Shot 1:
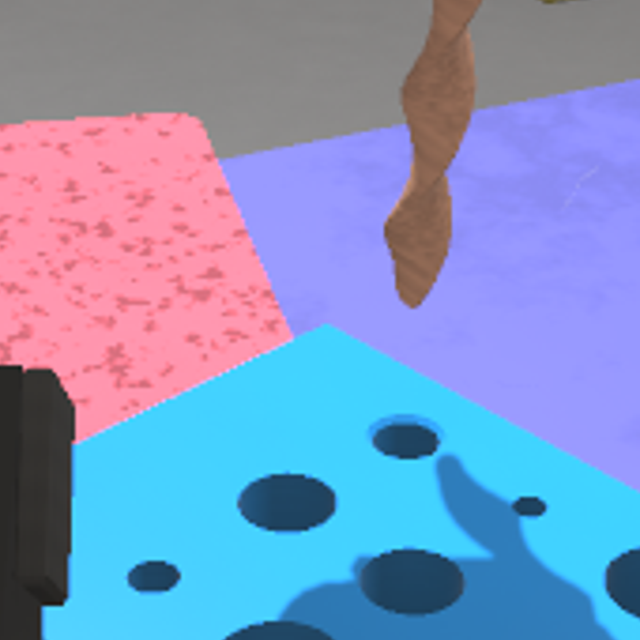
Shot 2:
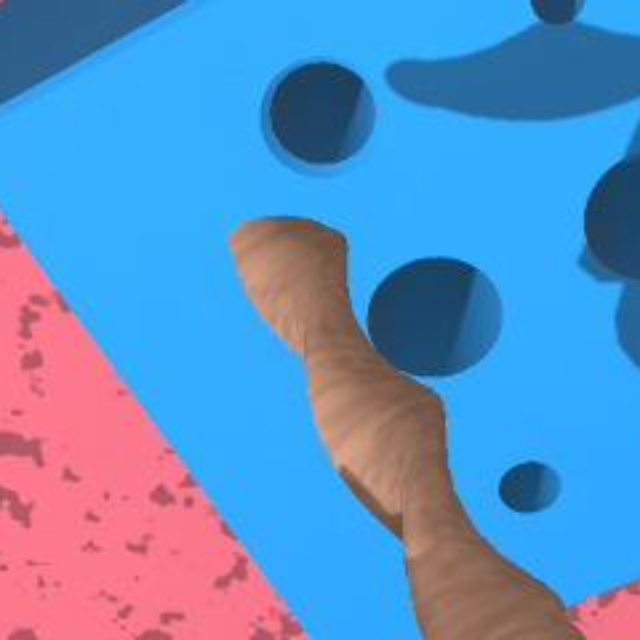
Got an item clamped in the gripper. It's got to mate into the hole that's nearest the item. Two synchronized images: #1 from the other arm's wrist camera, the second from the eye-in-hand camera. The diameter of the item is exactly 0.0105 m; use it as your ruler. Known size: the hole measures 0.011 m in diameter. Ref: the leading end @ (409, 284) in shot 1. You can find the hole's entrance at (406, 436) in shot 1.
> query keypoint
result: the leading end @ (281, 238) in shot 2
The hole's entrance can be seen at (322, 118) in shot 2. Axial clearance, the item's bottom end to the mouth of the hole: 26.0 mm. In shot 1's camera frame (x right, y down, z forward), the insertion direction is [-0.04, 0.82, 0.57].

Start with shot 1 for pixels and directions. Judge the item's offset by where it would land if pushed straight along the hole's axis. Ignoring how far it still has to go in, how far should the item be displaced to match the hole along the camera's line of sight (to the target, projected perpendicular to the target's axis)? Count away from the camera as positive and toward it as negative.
-4 mm
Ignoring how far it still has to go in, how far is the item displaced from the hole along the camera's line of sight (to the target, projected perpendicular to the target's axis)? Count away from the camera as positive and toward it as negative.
+4 mm
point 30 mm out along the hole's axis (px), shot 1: (414, 275)
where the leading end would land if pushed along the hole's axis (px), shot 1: (403, 422)
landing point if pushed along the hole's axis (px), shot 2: (283, 111)
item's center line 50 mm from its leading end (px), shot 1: (448, 24)
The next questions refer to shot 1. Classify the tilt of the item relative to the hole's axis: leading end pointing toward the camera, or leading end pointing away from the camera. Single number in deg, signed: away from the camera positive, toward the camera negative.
16
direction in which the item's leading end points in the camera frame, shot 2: [-0.31, -0.70, 0.64]
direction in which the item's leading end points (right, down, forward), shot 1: [-0.11, 0.63, 0.77]
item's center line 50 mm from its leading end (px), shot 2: (463, 570)
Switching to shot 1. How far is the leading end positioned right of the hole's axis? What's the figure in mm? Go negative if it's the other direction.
-1
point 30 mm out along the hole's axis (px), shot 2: (325, 267)
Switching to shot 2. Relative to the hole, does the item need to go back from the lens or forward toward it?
Back from the lens, 1 mm.
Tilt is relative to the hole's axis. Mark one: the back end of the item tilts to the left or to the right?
right
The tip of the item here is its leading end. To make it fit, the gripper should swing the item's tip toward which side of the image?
Right
